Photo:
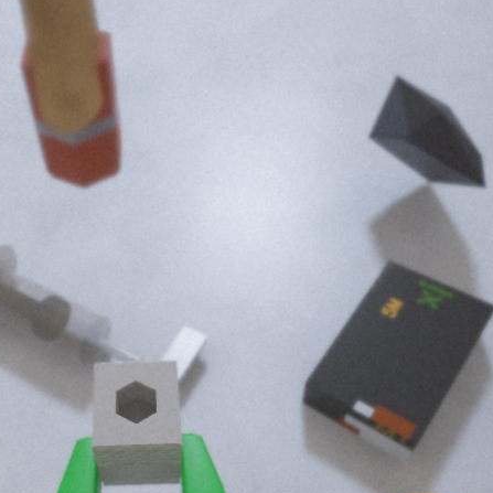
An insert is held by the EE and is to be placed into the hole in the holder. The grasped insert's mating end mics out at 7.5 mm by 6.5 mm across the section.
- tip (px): [86, 164]
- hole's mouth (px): [136, 401]
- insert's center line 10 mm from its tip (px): [67, 56]
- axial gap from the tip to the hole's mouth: 61.4 mm
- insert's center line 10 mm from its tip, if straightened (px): [70, 61]
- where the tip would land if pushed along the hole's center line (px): [127, 426]

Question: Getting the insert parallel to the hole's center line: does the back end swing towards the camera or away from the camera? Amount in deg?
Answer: towards, 3 degrees

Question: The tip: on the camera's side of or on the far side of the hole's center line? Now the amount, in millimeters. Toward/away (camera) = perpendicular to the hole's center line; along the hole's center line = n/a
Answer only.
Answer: camera's side, 4.6 mm

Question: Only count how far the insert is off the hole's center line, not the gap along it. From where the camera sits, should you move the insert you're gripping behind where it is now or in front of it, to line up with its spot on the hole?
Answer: Behind

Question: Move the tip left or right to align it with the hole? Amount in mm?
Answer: right, 2.1 mm

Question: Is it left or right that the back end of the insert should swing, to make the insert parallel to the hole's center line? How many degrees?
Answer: right, 1 degree
